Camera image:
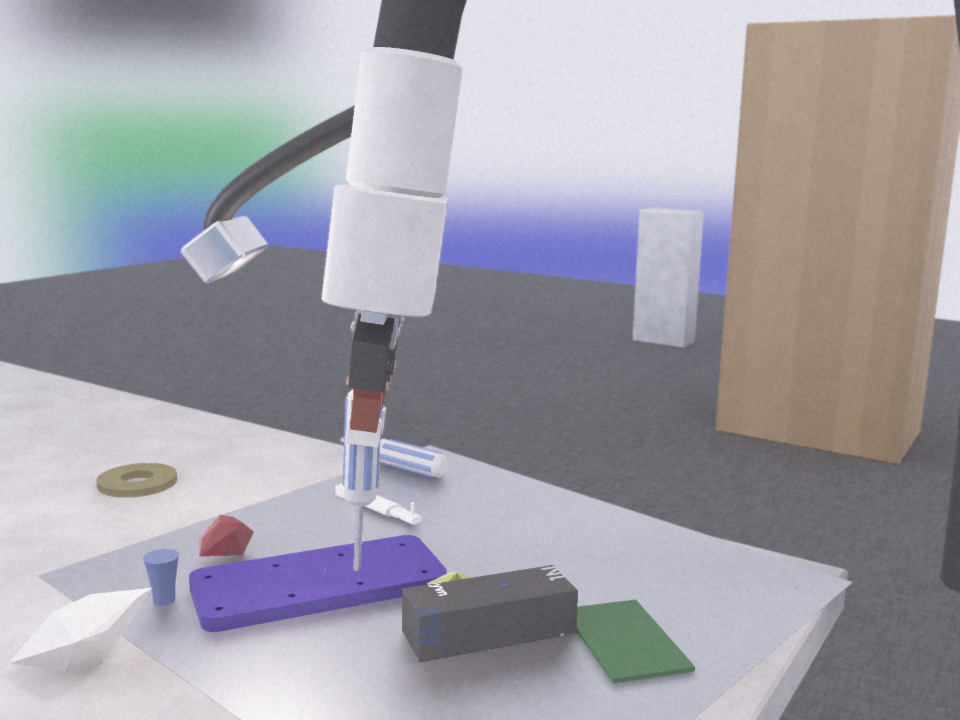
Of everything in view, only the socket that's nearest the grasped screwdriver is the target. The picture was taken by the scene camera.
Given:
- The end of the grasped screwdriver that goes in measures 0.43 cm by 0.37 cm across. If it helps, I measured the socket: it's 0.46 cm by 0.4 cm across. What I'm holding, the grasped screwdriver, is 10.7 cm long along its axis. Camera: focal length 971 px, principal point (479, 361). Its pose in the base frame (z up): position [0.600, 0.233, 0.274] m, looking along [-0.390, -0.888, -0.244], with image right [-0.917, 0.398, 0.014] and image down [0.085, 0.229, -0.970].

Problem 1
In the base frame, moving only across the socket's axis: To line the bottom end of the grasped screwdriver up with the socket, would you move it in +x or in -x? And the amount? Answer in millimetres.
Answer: 1.9 mm -x
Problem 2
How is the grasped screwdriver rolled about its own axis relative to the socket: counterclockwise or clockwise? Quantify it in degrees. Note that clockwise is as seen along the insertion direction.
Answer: Unclear from this view: somewhere between 50° clockwise and 12° counterclockwise. A closer look or another angle would help.
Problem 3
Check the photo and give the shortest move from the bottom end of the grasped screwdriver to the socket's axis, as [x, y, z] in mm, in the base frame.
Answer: [-1.9, -0.4, 0.0]
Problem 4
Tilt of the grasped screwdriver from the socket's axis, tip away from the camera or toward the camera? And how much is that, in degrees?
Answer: 6° toward
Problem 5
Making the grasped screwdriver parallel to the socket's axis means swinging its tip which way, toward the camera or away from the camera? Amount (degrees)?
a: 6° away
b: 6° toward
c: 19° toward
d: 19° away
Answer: a
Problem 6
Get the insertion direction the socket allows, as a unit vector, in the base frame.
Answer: [0.00, 0.00, -1.00]
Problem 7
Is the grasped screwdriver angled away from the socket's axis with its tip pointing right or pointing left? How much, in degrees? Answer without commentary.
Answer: 3° left
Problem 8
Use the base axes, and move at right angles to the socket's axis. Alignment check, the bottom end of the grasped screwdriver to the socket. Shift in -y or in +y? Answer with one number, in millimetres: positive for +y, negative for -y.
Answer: -0.4
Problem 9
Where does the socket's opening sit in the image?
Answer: (360, 582)
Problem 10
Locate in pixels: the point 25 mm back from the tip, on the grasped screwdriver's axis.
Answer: (358, 528)
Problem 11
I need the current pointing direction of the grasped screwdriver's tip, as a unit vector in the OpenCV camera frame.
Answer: [-0.06, 0.99, 0.13]
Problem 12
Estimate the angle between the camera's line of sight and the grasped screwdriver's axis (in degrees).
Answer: 70
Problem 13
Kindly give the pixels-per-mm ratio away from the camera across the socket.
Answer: 0.8
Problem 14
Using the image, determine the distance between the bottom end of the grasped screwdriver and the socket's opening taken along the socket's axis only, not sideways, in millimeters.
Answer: 8.7
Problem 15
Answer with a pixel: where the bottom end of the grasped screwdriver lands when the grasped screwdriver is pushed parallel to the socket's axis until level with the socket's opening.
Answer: (357, 583)
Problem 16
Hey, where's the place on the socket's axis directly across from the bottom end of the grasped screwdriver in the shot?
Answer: (359, 569)
